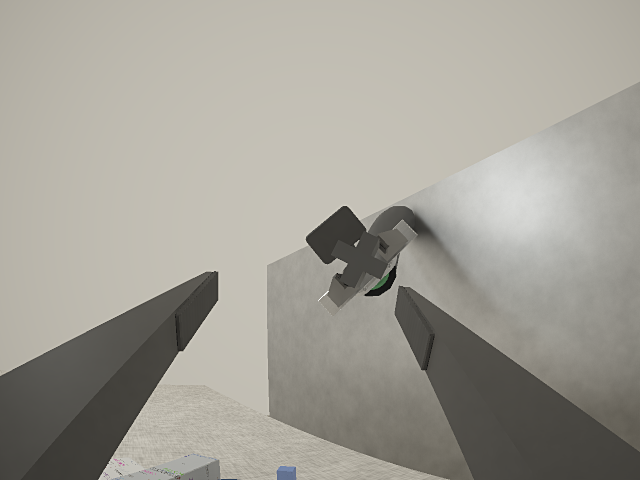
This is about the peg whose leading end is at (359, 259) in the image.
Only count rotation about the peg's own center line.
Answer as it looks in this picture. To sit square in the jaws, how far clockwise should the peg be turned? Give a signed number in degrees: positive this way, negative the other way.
19.8

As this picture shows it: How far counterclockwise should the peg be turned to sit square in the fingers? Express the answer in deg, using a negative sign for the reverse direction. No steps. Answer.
-19.8

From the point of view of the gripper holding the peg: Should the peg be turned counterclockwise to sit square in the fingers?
yes
